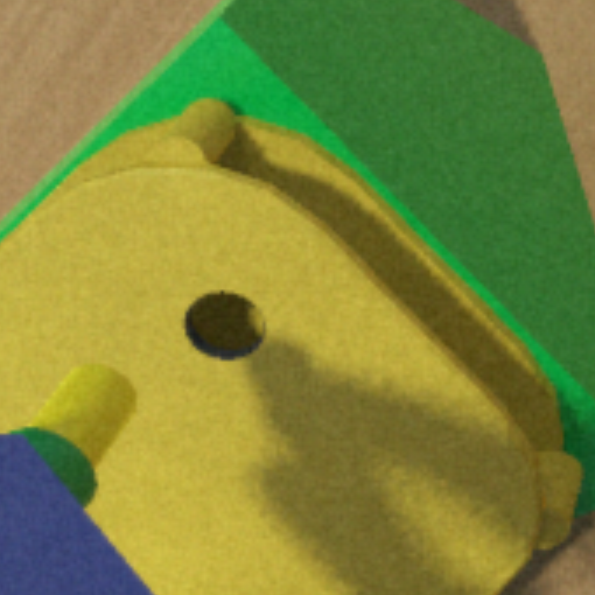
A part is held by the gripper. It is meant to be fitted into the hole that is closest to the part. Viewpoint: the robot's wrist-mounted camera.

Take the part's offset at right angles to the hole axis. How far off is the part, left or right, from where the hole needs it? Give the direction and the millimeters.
5.4 mm left
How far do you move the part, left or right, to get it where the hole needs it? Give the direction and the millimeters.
5.4 mm right
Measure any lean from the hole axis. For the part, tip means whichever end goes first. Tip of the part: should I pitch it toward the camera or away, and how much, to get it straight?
Away, 4°
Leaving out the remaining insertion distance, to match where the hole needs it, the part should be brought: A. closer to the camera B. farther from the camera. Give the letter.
B
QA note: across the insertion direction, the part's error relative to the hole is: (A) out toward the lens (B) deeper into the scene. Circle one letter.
A
